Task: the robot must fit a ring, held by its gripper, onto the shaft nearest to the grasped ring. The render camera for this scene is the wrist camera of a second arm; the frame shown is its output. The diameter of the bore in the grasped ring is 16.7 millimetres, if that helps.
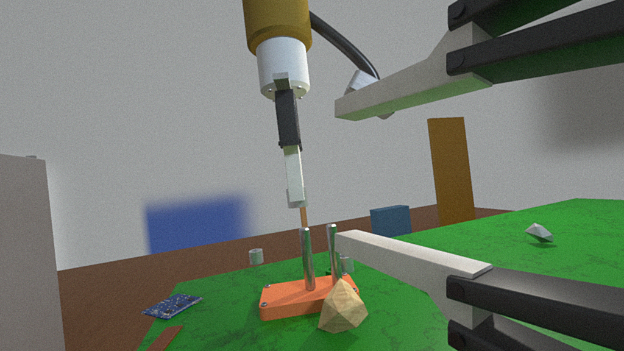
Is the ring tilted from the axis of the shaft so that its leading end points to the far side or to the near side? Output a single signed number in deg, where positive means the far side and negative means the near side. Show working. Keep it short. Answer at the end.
If it were straight, the ring would be seen about 84° from end-on
It's seen about 84° from end-on
Its rear end leans 84 - 84 = 0°
Answer: 0

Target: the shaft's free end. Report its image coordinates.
(303, 227)

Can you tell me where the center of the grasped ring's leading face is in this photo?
(298, 206)

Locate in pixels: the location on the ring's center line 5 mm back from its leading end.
(297, 202)

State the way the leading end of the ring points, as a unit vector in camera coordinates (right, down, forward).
[0.12, 0.99, -0.02]

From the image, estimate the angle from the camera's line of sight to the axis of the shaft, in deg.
79

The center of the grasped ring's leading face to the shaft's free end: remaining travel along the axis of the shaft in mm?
24.5 mm

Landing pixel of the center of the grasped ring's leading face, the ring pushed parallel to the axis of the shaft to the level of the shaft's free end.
(300, 228)
